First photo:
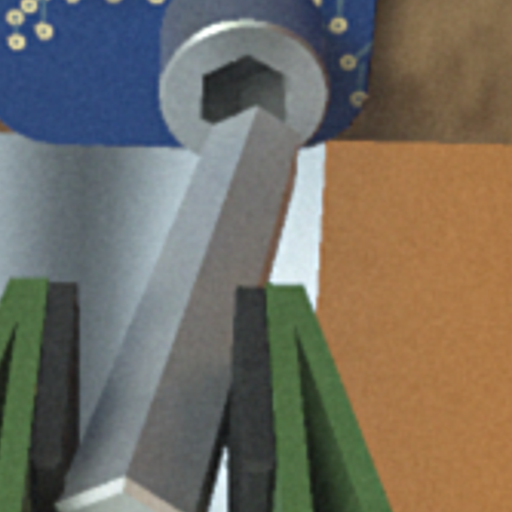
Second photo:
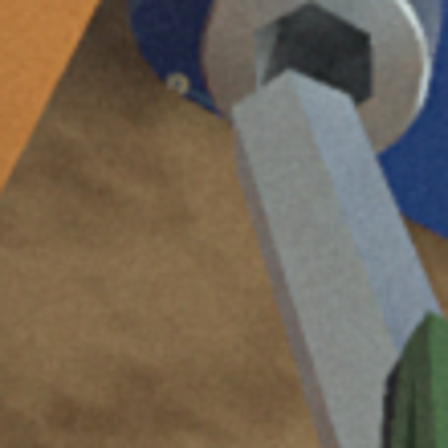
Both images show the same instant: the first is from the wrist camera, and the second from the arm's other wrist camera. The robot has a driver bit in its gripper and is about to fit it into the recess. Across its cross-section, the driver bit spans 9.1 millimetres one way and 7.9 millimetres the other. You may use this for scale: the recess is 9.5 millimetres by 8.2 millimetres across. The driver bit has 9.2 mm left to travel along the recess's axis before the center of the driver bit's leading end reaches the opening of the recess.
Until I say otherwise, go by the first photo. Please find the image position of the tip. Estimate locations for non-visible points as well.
(255, 151)
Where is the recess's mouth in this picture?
(245, 98)
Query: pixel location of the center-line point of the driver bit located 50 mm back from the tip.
(172, 398)
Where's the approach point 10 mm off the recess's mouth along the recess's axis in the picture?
(247, 156)
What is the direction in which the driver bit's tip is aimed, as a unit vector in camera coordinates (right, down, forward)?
[0.15, -0.42, 0.89]
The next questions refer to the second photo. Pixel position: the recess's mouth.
(313, 64)
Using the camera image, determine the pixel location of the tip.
(291, 129)
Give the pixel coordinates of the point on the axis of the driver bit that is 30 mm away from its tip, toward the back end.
(370, 347)
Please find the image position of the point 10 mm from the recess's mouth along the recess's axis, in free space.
(294, 126)
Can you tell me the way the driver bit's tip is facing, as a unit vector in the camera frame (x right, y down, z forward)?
[-0.22, -0.53, 0.82]
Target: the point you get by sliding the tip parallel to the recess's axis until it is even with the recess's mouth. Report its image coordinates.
(309, 72)
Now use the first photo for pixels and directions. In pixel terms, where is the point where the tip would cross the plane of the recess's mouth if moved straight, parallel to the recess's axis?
(252, 98)
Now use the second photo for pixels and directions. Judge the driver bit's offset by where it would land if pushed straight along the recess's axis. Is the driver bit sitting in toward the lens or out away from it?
out
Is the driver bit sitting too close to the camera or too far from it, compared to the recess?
Too far
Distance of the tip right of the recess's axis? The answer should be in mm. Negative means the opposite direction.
-0.1
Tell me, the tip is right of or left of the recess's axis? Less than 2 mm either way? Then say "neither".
neither
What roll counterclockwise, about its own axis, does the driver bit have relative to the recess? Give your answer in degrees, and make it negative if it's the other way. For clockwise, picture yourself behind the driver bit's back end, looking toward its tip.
0.0
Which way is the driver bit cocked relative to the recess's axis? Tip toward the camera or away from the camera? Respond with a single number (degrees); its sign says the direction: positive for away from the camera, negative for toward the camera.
6.0
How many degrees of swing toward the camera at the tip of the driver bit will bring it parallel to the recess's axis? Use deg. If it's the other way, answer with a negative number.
6.0
